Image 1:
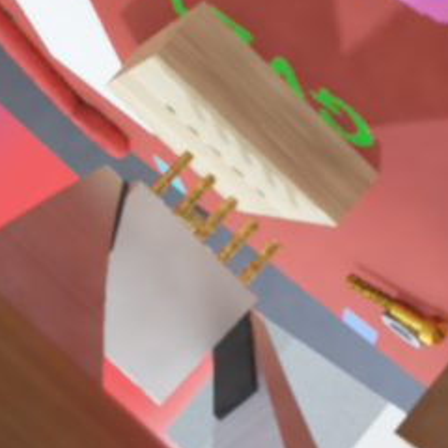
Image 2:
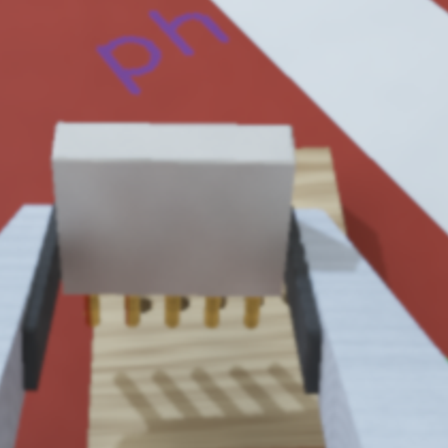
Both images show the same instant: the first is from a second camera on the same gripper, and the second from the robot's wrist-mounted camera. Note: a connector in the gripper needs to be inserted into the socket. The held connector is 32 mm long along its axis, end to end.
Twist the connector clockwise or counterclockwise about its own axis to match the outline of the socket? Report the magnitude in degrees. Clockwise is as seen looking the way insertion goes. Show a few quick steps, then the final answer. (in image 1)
Across its leading end, its midline runs from (186, 149) to (281, 246)
Matched to the socket, that would run from (186, 149) to (281, 247)
So it's rolled about 2° clockwise
Answer: 2 deg counterclockwise
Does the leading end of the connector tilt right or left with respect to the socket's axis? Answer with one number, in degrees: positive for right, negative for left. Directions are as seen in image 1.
+3
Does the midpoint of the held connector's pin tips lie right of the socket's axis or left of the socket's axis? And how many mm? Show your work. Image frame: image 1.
Leading end at (235, 199), socket at (215, 151)
Gap along the axis ≈ 4.7 mm
Pushed straight in, it lands at (254, 176)
Its miss has a component of 46.2 px right
Scale that way ≈ 6.2 px/mm
Offset = 46.2 / 6.2 = 7.5 mm
Answer: 7.5 mm right
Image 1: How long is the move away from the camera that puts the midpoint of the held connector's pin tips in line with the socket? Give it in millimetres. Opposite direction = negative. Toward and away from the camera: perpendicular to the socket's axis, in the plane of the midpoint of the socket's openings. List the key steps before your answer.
Image 1: leading end at (235, 199), socket at (215, 151)
Image 2: leading end at (172, 322), socket at (218, 300)
Let g be the gap along the axis, d the offset away from image 1's camera, and s the offset to the right in image 1
s ≈ 7.5 mm
In image 1 it looks 3.6 mm out along the axis: 0.98 g + 0.18 d = 3.6
In image 2 it looks -2.5 mm out along the axis: 0.62 g + 0.76 d - 0.18 s = -2.5
Solving: g = 4.6 mm, d = -5.3 mm
Answer: +5.3
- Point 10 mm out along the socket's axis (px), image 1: (175, 196)
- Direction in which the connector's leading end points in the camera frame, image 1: [0.68, -0.72, 0.10]
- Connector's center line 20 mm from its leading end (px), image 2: (173, 214)
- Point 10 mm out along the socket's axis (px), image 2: (216, 252)
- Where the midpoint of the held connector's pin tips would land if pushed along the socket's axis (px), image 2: (173, 344)
